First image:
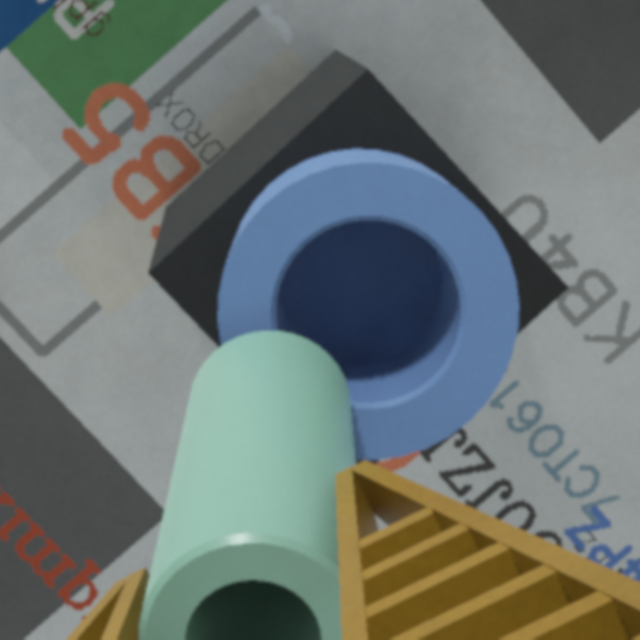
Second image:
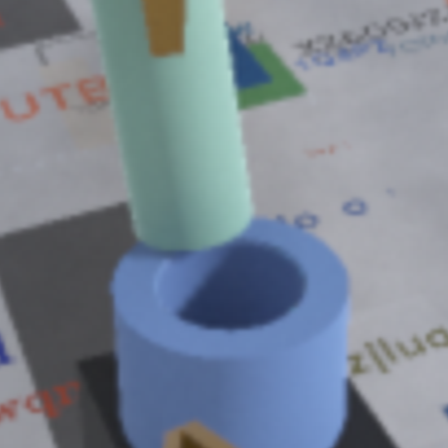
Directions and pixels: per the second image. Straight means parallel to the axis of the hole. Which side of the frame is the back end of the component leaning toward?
Left

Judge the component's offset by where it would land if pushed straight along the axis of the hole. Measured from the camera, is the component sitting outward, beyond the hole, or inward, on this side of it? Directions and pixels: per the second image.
Outward

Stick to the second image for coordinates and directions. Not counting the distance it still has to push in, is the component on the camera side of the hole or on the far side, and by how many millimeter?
On the far side, 15.5 mm.

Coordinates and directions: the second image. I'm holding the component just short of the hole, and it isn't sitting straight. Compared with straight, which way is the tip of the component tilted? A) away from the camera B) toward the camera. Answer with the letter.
B

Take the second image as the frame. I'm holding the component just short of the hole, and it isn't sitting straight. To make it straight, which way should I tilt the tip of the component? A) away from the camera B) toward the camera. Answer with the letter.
A

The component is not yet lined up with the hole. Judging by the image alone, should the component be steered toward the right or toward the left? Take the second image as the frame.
Toward the right

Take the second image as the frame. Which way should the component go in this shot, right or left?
It should go right.

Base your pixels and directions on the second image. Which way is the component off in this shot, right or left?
It's off to the left.
